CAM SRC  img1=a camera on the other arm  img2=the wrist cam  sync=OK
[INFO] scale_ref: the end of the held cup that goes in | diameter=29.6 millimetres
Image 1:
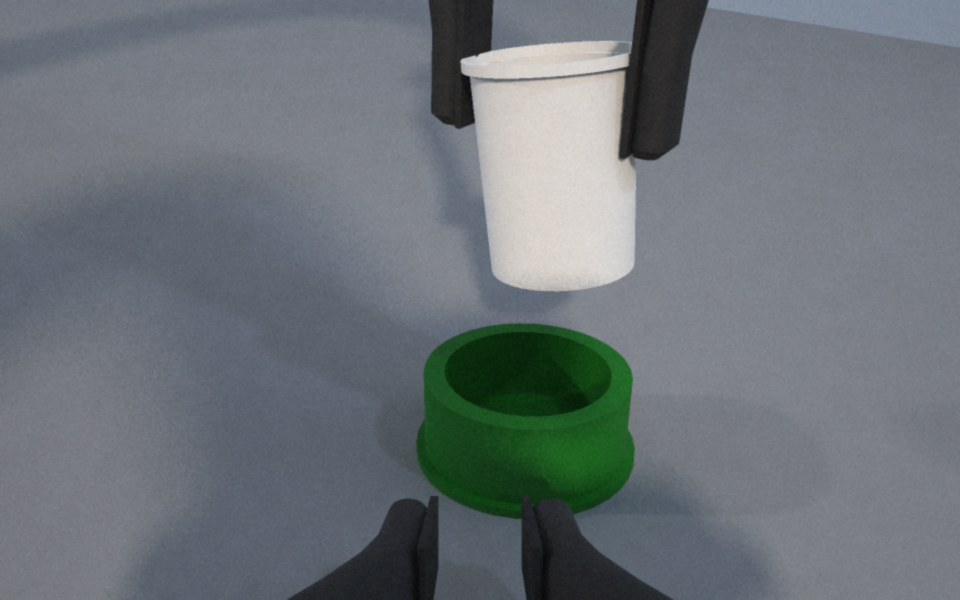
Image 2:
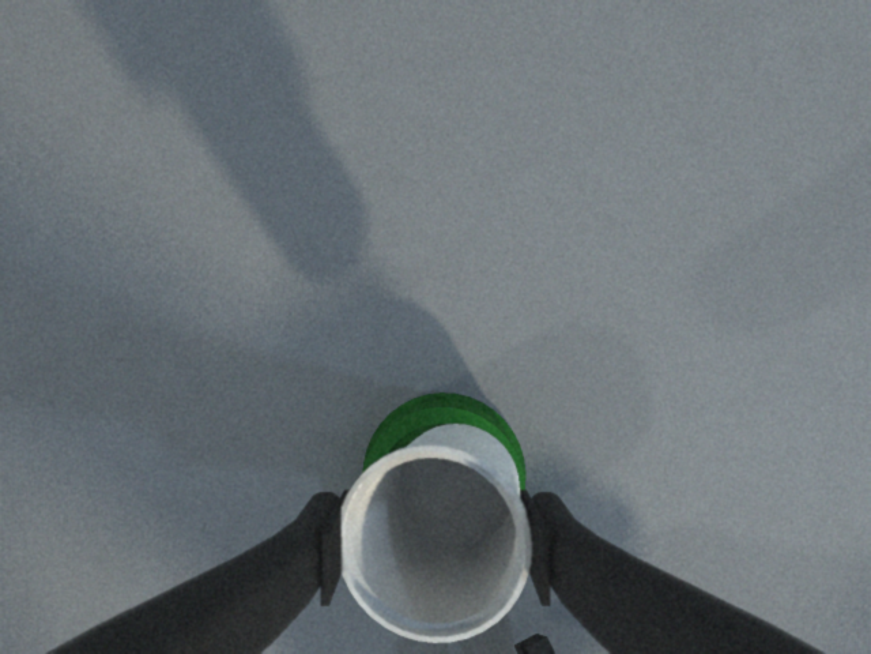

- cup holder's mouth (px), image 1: [527, 370]
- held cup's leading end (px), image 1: [562, 264]
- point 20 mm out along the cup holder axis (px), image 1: [531, 286]
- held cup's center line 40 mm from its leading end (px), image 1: [552, 67]
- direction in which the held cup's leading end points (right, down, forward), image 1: [0.08, 0.92, 0.38]
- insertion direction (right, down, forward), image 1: [-0.01, 0.90, 0.43]
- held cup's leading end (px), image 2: [457, 485]
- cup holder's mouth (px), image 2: [442, 489]
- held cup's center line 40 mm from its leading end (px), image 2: [434, 539]
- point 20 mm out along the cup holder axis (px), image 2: [441, 509]
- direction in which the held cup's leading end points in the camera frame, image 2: [0.14, -0.01, 0.99]
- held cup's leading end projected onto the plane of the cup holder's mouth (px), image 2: [457, 465]
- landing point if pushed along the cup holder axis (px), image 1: [556, 361]

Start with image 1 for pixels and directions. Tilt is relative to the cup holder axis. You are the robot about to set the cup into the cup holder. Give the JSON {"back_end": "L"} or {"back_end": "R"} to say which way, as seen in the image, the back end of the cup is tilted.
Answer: {"back_end": "L"}

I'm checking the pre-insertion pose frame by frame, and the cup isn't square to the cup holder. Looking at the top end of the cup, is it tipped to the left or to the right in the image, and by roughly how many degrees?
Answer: To the left, about 6°

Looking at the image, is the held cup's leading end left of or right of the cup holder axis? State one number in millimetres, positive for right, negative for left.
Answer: 6

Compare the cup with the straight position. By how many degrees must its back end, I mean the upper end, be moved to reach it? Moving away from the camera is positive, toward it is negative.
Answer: -2°

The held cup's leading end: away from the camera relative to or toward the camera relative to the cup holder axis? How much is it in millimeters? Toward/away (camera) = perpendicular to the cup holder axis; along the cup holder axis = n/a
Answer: away, 4 mm

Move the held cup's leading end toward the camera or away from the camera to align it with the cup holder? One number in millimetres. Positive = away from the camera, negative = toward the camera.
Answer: -4

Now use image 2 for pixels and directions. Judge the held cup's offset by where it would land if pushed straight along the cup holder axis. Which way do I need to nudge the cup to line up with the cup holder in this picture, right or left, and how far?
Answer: Left, 4 mm
